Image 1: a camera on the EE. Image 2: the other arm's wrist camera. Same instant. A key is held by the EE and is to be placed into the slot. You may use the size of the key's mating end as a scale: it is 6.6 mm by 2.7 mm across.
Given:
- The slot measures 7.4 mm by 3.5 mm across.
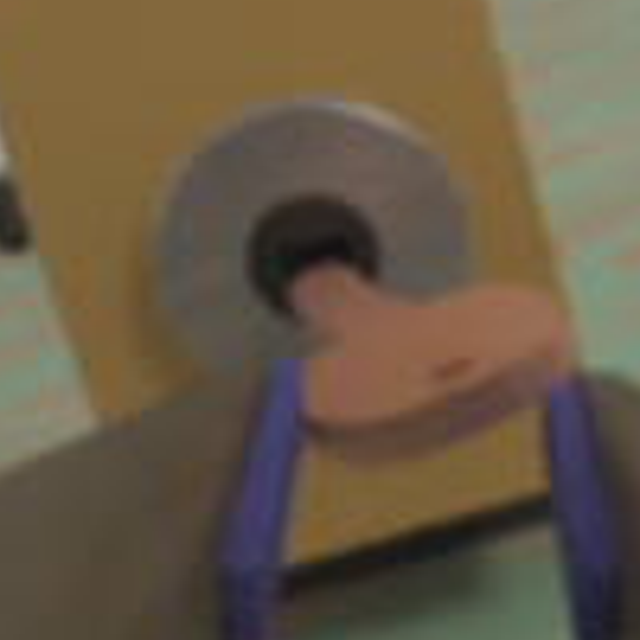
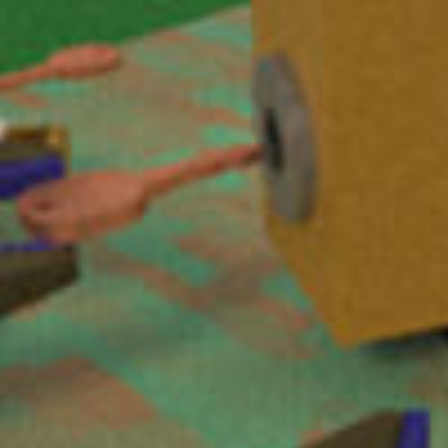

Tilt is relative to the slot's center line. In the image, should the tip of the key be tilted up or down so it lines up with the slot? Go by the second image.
down
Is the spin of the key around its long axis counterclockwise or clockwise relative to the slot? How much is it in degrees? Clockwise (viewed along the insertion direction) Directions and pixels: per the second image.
Counterclockwise, 5°
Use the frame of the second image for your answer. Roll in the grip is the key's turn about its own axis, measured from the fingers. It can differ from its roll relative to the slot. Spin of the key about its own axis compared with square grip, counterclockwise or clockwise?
Counterclockwise
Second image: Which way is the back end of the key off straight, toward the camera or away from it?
Toward the camera, by 12°.
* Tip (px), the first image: (318,282)
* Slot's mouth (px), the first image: (313,259)
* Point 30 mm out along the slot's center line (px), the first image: (319,355)
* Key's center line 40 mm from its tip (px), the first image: (458,392)
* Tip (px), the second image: (261,150)
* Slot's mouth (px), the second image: (273,140)
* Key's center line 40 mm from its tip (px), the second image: (47,215)
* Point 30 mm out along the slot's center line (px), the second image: (103,169)
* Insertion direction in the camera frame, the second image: [0.91, -0.20, 0.36]
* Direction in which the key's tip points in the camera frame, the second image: [0.79, -0.31, 0.53]
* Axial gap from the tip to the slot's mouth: 2.4 mm
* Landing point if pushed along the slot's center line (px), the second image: (274,148)
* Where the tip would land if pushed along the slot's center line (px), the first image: (317,276)
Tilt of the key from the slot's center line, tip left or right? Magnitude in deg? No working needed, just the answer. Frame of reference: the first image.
Left, 13°
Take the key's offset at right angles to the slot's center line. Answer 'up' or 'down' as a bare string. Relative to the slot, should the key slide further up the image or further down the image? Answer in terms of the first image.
up
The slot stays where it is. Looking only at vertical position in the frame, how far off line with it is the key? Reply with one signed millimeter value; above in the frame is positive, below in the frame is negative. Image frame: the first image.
-1.6 mm
